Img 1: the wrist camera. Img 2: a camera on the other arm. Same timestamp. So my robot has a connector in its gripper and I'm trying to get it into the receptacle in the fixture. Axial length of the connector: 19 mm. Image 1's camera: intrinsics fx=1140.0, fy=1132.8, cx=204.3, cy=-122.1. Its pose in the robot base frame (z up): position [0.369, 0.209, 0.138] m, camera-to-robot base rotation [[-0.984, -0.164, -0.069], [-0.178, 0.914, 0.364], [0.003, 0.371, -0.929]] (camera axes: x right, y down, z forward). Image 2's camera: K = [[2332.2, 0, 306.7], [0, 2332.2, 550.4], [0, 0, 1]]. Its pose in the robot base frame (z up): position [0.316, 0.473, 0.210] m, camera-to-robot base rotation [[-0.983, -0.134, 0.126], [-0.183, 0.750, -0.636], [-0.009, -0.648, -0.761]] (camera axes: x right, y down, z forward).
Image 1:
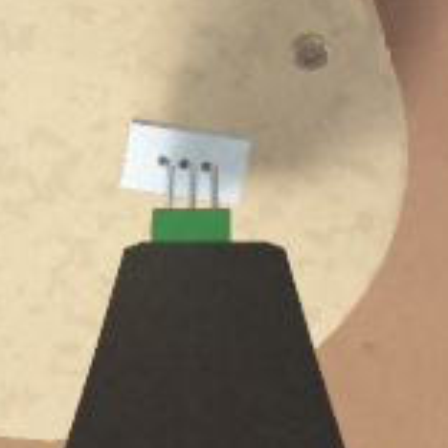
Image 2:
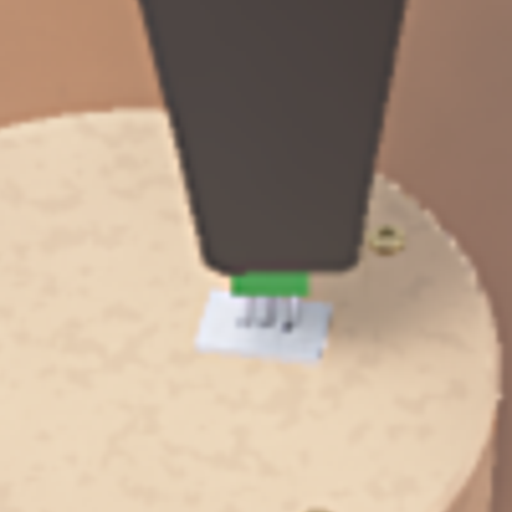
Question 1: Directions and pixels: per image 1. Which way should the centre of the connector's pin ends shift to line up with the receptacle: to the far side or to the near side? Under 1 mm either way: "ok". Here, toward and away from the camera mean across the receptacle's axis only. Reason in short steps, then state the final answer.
Image 1: tip at [192, 166], receptacle at [185, 164]
Image 2: tip at [271, 323], receptacle at [264, 324]
Let g be the gap along the axis, d the offset away from image 1's camera, and s the offset to the right in image 1
s ≈ 0.8 mm
In image 1 it looks 0.3 mm out along the axis: 0.59 g + 0.81 d = 0.3
In image 2 it looks 0.0 mm out along the axis: 0.72 g - 0.69 d - 0.04 s = 0.0
Solving: g = 0.2 mm, d = 0.2 mm
=> ok
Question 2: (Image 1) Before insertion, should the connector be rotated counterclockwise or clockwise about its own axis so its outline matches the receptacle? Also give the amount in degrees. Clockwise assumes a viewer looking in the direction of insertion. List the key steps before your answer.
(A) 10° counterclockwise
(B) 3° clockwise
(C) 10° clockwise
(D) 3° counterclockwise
Across its tip, its midline runs from [166, 166] to [217, 166]
Matched to the receptacle, that would run from [166, 163] to [217, 170]
So it's rolled about 10° counterclockwise
=> C
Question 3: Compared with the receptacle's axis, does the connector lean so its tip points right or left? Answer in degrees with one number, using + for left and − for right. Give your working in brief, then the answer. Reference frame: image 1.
Tip at [192, 166]
10 mm back along its center line: [191, 236]
If it were straight, that would be at [191, 223]
The difference has a component of 0.3 px right
At about 9.27 px/mm, that's 0.3 / 9.27 = 0.0 mm
Its tail end leans asin(0.0 / 10) = 0° that way
=> 0
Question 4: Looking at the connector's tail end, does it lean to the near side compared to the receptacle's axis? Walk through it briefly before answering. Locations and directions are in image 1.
Tip at [192, 166]
10 mm back along its center line: [191, 236]
If it were straight, that would be at [191, 223]
The difference has a component of 15.0 px to the far side
At about 7.49 px/mm, that's 15.0 / 7.49 = 2.0 mm
Its tail end leans asin(2.0 / 10) = 12° that way, so its tip points to the near side
=> No
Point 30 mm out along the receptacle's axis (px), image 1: [180, 361]
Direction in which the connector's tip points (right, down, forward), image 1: [0.00, -0.55, 0.84]
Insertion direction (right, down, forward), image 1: [0.00, -0.37, 0.93]
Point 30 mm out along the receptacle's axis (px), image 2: [257, 112]
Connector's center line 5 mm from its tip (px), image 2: [270, 297]
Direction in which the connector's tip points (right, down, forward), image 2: [0.01, 0.48, 0.88]
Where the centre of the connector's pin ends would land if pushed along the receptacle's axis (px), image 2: [271, 325]
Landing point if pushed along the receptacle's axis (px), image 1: [192, 165]
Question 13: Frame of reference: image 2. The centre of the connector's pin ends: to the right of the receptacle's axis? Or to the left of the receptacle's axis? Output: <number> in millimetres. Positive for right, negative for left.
0.8
